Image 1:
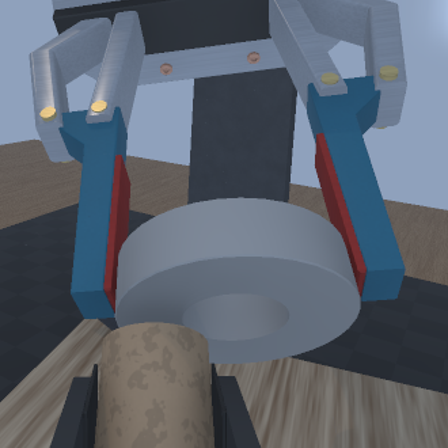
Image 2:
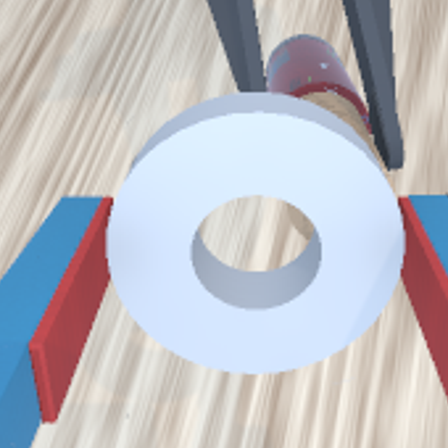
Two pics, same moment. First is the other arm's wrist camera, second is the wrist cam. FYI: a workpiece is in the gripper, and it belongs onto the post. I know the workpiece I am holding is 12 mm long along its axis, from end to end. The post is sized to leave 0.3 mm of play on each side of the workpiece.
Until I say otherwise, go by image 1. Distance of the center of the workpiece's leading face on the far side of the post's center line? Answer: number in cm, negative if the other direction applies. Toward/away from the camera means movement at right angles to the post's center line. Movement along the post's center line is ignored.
-0.01
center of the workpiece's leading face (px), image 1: (235, 318)
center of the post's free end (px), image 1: (155, 345)
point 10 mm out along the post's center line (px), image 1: (155, 298)
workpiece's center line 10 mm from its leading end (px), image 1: (230, 274)
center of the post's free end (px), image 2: (341, 201)
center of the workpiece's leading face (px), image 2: (256, 221)
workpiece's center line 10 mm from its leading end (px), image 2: (256, 248)
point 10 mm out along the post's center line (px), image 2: (348, 226)
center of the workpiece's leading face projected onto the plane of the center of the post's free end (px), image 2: (256, 208)
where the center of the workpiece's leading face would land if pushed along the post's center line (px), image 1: (238, 344)
